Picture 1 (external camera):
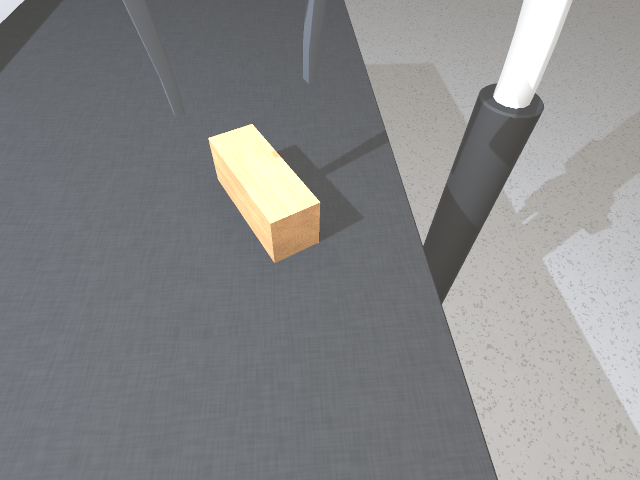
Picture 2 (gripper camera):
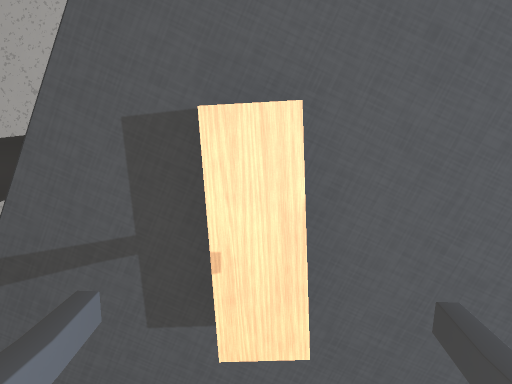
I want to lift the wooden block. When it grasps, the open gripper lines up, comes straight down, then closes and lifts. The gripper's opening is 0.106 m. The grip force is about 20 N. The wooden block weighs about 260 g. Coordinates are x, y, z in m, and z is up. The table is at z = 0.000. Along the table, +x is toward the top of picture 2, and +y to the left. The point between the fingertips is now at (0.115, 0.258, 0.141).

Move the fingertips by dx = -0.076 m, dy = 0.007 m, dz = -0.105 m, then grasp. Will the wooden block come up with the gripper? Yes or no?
Yes

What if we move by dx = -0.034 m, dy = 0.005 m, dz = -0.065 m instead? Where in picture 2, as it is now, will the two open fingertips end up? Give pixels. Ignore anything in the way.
(150, 304) and (362, 311)

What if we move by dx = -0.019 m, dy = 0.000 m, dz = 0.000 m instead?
(105, 359) and (428, 371)

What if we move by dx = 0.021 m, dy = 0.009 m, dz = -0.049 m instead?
(122, 206) and (369, 212)

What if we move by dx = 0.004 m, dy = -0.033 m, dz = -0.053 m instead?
(221, 242) and (460, 248)
